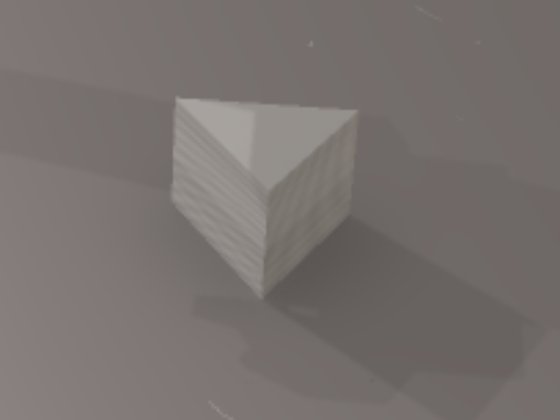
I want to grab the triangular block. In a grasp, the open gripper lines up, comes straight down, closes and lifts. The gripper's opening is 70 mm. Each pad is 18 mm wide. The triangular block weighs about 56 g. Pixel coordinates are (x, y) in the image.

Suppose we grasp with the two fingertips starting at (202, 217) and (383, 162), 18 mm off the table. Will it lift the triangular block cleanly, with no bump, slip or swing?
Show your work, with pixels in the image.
Way in: clear.
The fingers overlap it by 24 mm from their tips.
Width at the pads: 49 mm
Once gripped, the pads press on it head-on.
Weight: about 56 g
Center of mass: (263, 185), 9 mm horizontally from the middle of where it's gripped
The pads can hold that.
Answer: Yes
